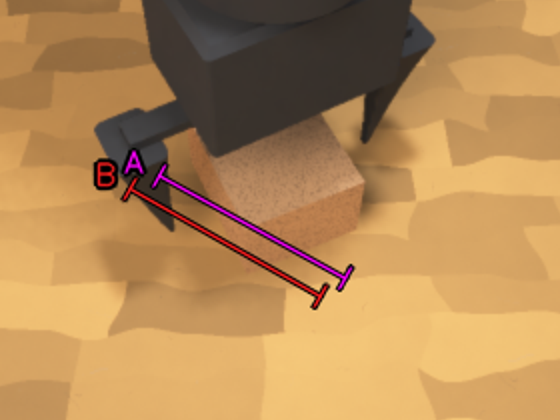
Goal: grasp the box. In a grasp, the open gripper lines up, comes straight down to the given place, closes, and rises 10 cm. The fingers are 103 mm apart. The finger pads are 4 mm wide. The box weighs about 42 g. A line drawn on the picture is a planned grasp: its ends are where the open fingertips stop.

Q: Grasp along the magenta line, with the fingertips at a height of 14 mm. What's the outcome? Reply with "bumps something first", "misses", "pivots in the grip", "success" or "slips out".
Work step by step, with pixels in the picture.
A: Open fingertips: (159, 175) and (345, 278)
Way in: clear.
The fingers overlap it by 28 mm from their tips.
They meet a corner or a slope.
That's too steep for friction to hold.
Answer: slips out
